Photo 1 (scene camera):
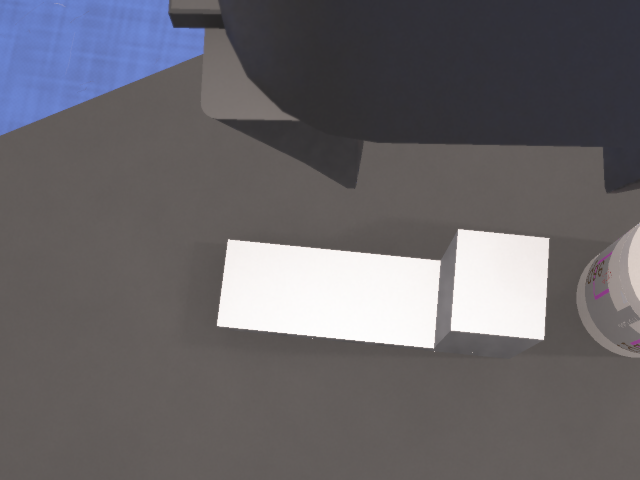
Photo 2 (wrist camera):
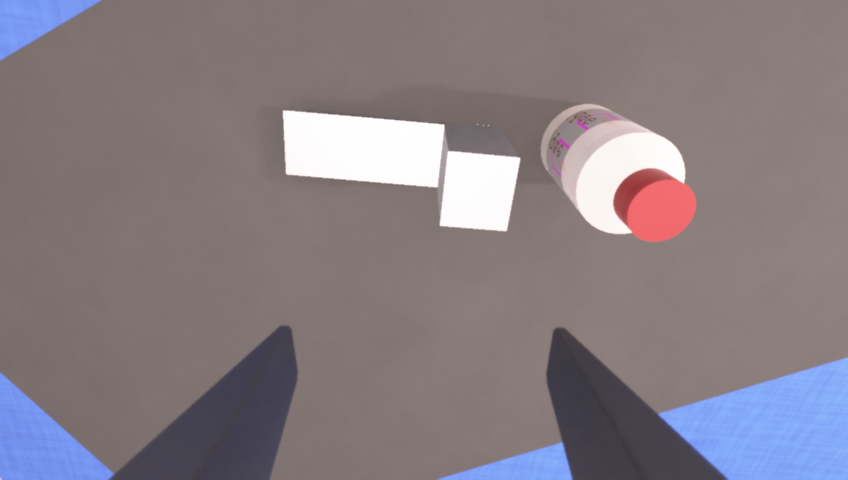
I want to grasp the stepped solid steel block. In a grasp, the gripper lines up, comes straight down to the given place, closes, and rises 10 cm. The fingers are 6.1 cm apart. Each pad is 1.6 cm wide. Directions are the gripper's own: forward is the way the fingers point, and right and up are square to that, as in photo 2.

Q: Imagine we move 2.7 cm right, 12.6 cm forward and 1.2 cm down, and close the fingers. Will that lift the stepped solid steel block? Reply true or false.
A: false

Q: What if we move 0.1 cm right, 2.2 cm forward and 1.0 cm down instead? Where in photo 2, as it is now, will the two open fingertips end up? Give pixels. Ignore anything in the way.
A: [320, 327] and [529, 329]

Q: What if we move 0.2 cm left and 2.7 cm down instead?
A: [299, 431] and [528, 432]

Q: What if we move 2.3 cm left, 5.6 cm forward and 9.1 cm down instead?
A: [298, 429] and [437, 430]
